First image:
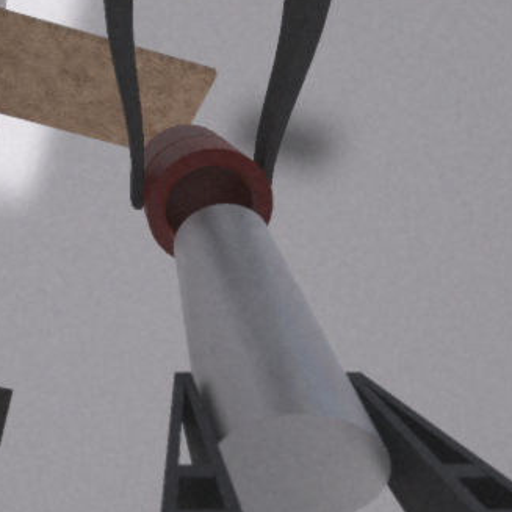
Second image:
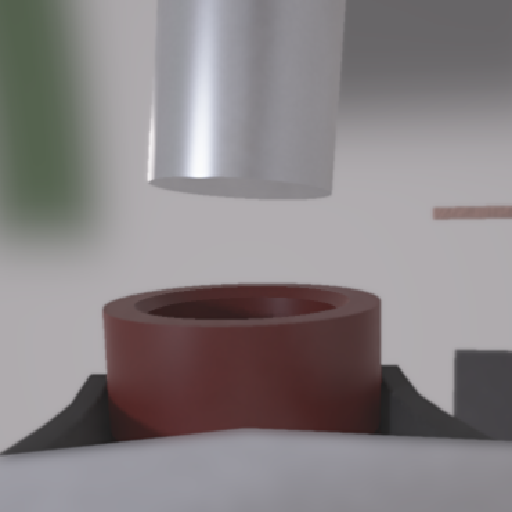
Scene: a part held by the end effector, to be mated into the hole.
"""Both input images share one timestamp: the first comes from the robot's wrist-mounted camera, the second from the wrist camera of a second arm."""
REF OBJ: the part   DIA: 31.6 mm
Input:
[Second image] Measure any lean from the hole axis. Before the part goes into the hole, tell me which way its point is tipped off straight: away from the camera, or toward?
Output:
Toward

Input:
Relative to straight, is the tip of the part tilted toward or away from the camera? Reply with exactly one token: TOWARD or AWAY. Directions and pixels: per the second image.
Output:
TOWARD

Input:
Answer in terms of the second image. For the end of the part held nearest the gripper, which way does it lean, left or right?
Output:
right

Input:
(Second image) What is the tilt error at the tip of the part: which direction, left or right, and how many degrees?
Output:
Left, 5°

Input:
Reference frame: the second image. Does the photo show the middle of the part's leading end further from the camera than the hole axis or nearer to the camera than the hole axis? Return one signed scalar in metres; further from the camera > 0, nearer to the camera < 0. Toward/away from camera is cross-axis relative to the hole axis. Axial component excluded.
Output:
0.006

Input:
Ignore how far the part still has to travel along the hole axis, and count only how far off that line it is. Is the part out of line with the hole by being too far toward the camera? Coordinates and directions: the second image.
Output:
No

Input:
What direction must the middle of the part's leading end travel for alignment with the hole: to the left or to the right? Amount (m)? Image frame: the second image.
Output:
0.000 m
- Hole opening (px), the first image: [209, 209]
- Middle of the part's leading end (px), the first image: [221, 245]
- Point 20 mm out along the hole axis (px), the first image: [225, 231]
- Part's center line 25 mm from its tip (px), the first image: [237, 293]
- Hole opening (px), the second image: [241, 300]
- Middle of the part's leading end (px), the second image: [240, 189]
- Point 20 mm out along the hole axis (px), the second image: [238, 180]
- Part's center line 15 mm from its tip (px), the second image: [245, 100]
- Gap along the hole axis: 0.019 m
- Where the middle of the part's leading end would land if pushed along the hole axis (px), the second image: [243, 295]
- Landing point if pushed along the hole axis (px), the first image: [207, 223]
